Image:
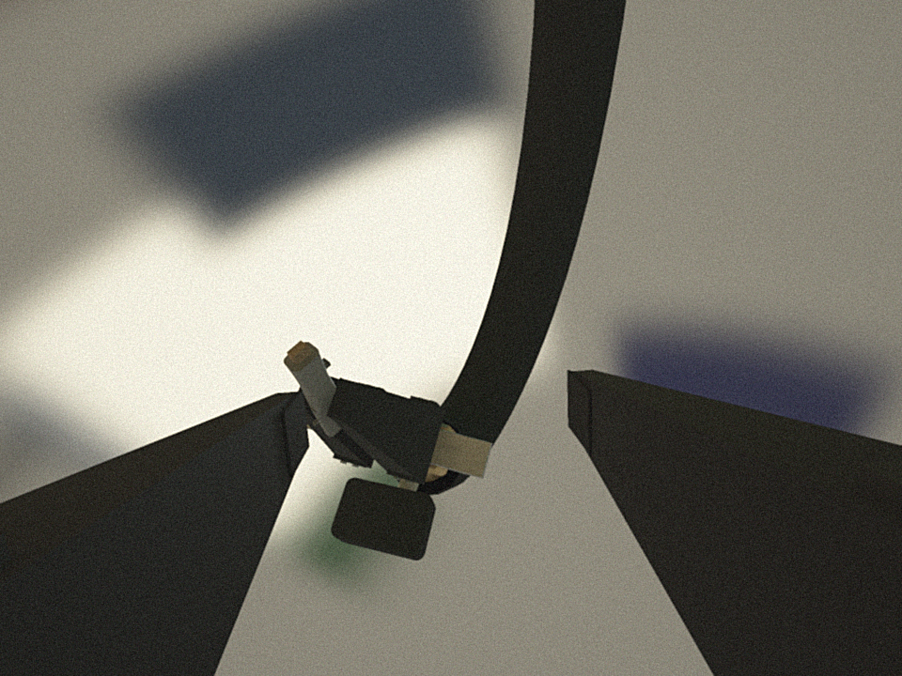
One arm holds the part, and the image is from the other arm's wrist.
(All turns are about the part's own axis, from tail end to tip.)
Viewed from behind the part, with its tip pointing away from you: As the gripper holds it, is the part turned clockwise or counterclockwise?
counterclockwise
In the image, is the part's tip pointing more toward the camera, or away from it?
toward
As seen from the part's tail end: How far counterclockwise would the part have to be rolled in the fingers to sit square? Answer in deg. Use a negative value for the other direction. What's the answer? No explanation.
-22
